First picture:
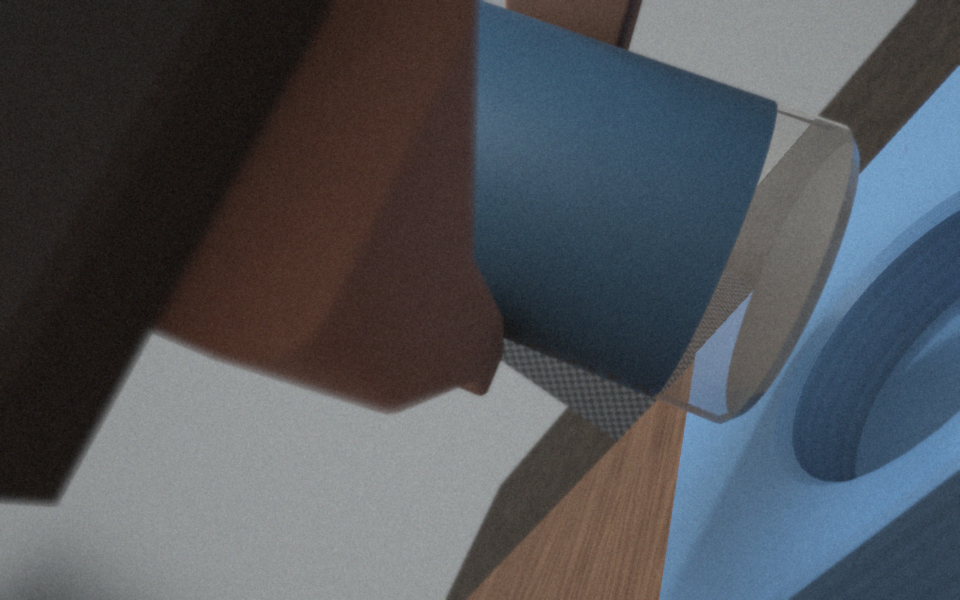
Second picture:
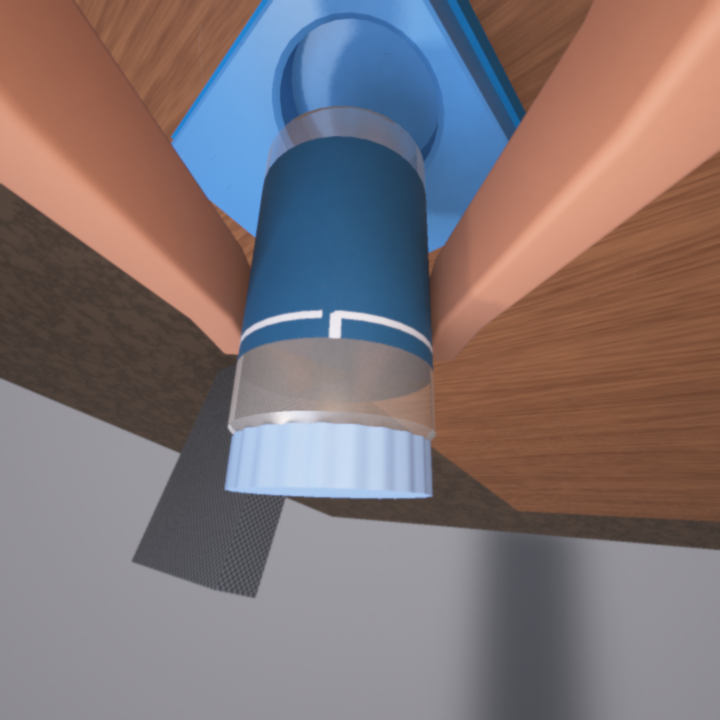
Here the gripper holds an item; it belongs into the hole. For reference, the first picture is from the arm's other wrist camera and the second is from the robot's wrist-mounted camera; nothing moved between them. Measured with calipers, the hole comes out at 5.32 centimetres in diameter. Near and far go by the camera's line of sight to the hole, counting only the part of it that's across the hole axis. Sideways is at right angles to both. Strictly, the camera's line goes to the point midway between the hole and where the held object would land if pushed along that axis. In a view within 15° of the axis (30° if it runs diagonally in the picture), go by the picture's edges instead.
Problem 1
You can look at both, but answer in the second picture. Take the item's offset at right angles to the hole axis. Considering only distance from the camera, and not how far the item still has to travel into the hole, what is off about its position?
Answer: It is too far from the camera
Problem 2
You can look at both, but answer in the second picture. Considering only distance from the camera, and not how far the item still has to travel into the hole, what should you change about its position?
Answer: Move it closer to the camera
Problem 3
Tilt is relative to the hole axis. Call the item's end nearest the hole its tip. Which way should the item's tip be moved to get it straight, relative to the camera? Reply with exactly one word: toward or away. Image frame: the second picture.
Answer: away
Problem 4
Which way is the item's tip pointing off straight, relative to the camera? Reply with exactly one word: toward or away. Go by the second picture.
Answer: toward
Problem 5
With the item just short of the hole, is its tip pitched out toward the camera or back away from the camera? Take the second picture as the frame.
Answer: Out toward the camera
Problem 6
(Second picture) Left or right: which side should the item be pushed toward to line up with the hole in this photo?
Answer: left
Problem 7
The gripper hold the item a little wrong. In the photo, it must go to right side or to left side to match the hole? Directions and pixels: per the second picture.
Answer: Left side
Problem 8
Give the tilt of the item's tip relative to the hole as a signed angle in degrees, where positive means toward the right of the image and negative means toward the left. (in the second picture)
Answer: -13°
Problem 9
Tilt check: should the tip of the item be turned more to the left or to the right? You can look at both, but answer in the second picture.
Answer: right
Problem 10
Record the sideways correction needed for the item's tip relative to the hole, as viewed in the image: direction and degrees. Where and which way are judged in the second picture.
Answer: Right, 13°
